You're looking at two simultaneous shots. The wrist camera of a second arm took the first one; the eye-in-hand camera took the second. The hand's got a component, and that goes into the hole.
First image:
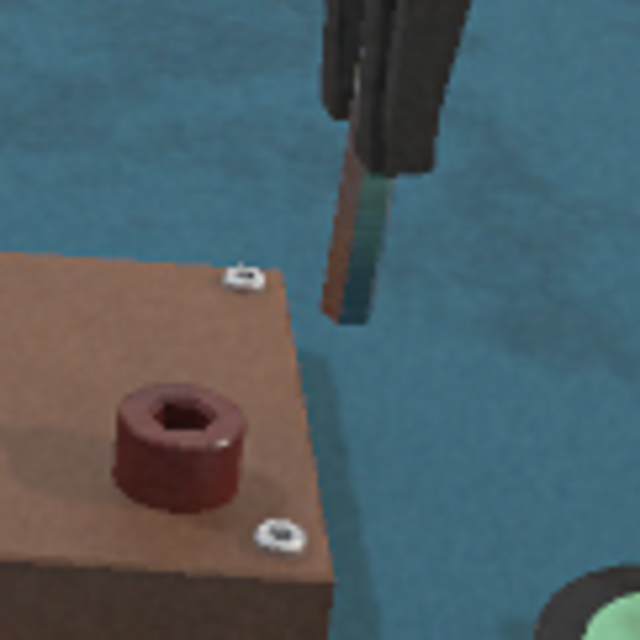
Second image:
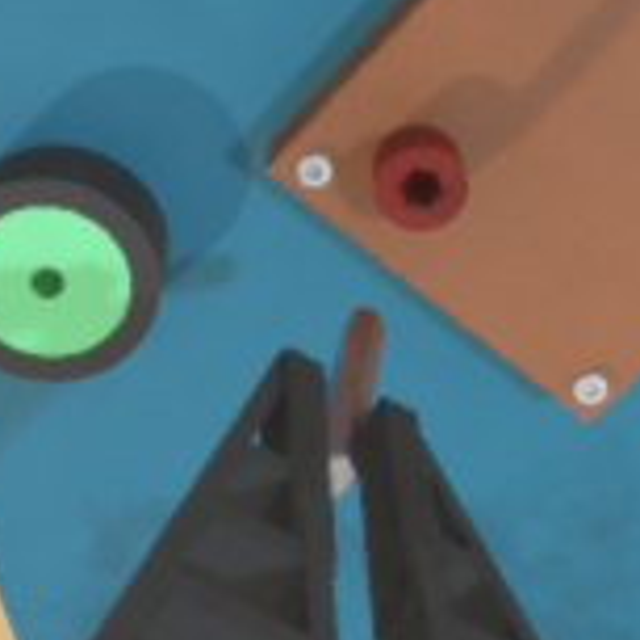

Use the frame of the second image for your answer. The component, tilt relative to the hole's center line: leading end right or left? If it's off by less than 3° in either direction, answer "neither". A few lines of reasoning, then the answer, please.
Leading end at (365, 324)
30 mm back along its center line: (340, 429)
If it were straight, that would be at (374, 457)
The difference has a component of 30.1 px left
At about 8.12 px/mm, that's 30.1 / 8.12 = 3.7 mm
Its tail end leans asin(3.7 / 30) = 7° that way, so its leading end points right
Final answer: right
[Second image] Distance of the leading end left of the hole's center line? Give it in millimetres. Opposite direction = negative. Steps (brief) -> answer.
Leading end at (365, 324), hole at (421, 190)
Gap along the axis ≈ 12.2 mm
Pushed straight in, it lands at (362, 281)
Its miss has a component of 68.1 px left
Scale that way ≈ 6.57 px/mm
Offset = 68.1 / 6.57 = 10.4 mm
Final answer: 10.4
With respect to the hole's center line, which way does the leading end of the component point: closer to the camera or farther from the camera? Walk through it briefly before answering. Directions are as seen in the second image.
If it were straight, the component would be seen about 32° from end-on
It's seen about 25° from end-on
Its tail end leans 32 - 25 = 7° closer to the camera, so its leading end points farther from the camera
Final answer: farther
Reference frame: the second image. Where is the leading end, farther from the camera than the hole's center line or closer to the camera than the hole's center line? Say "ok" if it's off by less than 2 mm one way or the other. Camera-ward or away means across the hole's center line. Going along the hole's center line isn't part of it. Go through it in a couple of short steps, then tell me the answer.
The second image: leading end at (365, 324), hole at (421, 190)
The first image: leading end at (346, 312), hole at (182, 413)
Let g be the gap along the axis, d the offset away from the second image's camera, and s the offset to the right in the second image
s ≈ -10.4 mm
In the second image it looks 17.5 mm out along the axis: 0.45 g + 0.89 d + 0.05 s = 17.5
In the first image it looks 13.0 mm out along the axis: 0.86 g + 0.4 d + 0.3 s = 13.0
Solving: g = 12.2 mm, d = 14.1 mm
Final answer: farther
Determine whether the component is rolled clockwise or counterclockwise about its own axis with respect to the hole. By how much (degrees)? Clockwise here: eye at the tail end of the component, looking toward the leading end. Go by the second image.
counterclockwise, 7°
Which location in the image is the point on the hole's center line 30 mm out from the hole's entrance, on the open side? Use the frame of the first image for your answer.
(207, 168)
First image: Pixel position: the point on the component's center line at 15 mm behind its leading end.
(364, 203)
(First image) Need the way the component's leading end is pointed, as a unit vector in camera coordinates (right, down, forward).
[-0.06, 0.86, 0.50]
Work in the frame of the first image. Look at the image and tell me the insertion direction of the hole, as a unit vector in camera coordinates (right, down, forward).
[-0.07, 0.94, 0.34]
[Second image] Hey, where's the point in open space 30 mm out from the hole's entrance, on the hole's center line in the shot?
(438, 295)
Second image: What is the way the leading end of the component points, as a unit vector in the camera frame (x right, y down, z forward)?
[0.15, -0.17, 0.97]
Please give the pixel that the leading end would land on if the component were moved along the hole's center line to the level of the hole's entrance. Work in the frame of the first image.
(334, 408)
